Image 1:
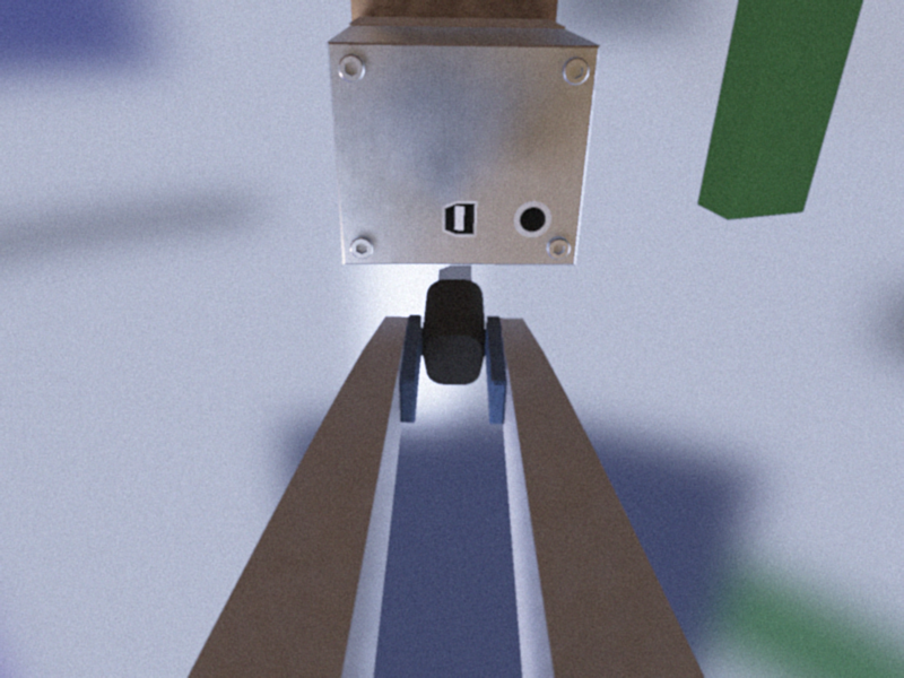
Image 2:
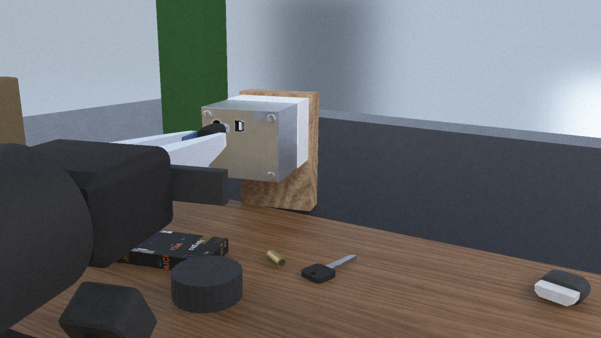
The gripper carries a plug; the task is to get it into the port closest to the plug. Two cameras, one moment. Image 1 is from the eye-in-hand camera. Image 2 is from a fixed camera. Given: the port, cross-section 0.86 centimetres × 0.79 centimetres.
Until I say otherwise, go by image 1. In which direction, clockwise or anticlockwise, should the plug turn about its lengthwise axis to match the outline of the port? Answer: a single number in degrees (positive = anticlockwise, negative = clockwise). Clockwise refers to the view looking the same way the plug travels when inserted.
0
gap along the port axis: 31.4 mm
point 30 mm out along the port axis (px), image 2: [223, 133]
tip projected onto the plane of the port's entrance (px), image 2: [242, 121]
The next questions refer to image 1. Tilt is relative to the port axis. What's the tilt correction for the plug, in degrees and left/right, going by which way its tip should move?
2° left
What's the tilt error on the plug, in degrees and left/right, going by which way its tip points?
2° right
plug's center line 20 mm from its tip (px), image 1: [454, 322]
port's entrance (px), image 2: [239, 126]
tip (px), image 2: [224, 128]
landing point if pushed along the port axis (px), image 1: [451, 231]
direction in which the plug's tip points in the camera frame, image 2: [0.25, -0.24, 0.94]
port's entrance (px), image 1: [459, 219]
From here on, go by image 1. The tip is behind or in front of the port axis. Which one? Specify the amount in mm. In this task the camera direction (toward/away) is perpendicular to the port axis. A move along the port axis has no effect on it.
3.3 mm behind
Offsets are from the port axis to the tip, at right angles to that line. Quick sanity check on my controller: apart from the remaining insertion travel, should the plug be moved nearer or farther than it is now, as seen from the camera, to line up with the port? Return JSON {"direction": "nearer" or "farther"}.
{"direction": "nearer"}
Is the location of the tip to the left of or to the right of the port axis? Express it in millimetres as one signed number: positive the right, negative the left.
-2.4
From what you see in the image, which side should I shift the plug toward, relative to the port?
The right
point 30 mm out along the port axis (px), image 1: [464, 263]
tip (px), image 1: [454, 280]
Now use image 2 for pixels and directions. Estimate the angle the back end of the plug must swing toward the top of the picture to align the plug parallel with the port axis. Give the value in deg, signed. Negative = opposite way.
1
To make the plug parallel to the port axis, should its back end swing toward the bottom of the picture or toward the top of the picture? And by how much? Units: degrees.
1° up
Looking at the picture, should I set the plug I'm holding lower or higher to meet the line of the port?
lower
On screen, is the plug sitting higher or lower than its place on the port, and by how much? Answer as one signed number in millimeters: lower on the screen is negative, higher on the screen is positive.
+2.4 mm
